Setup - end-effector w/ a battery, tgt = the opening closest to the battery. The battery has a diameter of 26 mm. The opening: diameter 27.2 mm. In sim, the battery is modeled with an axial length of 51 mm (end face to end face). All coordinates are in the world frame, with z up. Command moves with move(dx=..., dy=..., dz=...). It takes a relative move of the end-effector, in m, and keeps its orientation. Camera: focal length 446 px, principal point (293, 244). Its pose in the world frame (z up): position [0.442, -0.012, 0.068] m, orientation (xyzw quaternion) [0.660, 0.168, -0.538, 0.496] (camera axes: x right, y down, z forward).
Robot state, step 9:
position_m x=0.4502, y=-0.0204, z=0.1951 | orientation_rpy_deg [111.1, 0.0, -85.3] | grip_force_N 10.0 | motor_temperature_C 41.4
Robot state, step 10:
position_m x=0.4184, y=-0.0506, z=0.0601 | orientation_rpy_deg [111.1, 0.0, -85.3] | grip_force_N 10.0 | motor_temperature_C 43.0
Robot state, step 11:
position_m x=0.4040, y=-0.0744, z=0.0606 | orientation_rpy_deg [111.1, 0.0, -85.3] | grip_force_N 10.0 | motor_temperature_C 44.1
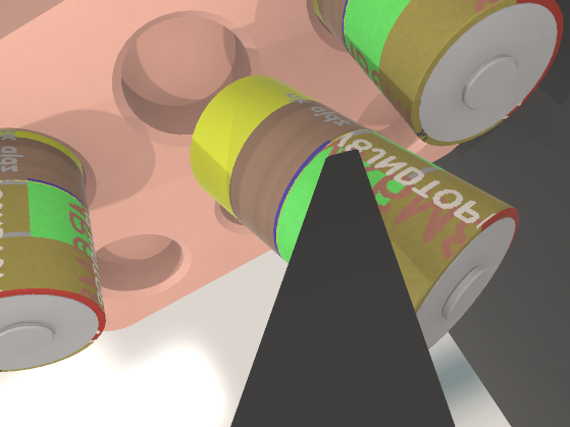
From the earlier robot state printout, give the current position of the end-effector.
x=0.4040, y=-0.0744, z=0.0606

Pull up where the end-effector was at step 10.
x=0.4184, y=-0.0506, z=0.0601

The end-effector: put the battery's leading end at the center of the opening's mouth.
move(dx=-0.0157, dy=0.0056, dz=0.0050)
